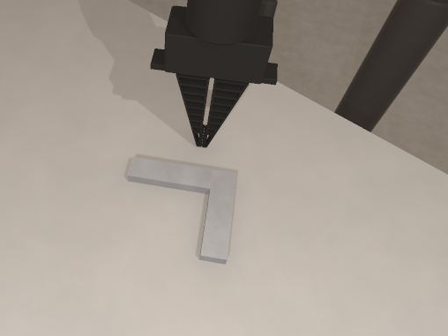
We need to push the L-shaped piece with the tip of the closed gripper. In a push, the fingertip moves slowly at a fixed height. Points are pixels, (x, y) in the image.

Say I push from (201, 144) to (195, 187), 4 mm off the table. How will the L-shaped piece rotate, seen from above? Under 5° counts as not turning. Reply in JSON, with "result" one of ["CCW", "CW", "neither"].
{"result": "neither"}

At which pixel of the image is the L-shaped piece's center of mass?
(195, 195)

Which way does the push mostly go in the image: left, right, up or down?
down
